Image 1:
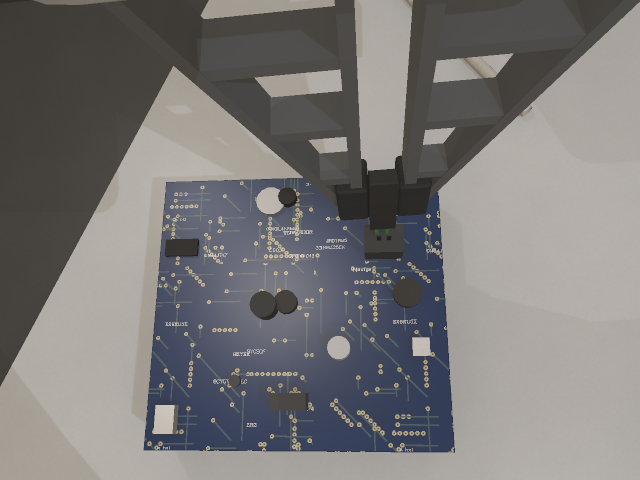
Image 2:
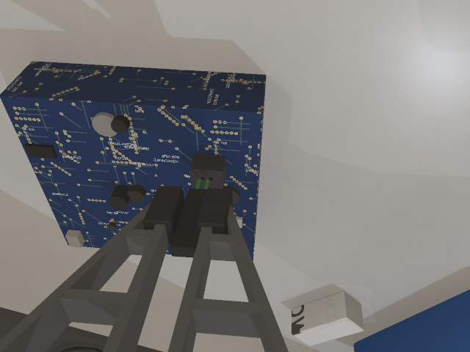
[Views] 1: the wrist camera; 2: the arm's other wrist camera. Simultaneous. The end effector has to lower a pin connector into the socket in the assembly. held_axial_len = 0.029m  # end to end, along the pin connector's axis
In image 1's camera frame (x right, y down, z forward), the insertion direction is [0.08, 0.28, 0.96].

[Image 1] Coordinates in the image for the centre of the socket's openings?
[383, 238]
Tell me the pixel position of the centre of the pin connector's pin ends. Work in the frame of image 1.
[381, 232]
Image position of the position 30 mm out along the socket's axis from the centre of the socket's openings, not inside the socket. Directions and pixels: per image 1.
[388, 196]
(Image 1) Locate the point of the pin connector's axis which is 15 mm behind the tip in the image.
[382, 206]
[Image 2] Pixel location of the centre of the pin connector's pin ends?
[203, 180]
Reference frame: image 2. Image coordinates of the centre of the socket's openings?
[206, 179]
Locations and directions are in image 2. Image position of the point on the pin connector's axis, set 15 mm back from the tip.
[194, 214]
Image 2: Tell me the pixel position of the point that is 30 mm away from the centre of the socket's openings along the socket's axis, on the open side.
[187, 263]
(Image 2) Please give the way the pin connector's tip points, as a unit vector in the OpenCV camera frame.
[0.11, -0.60, 0.79]
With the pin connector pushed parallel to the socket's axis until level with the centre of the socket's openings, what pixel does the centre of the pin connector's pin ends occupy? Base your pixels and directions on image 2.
[204, 176]
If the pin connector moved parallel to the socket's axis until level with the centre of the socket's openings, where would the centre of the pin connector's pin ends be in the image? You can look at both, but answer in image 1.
[381, 234]
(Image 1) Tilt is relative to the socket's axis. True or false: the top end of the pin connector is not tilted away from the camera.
False
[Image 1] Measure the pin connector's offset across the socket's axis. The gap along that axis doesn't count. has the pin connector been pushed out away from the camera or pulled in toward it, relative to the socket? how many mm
pushed out away from the camera, 1 mm
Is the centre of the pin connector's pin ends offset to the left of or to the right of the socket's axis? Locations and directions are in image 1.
left
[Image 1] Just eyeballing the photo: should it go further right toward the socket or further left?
It should go further right.
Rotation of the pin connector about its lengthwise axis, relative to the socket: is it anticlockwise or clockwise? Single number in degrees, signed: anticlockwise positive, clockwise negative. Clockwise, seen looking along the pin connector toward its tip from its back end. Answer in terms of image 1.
3
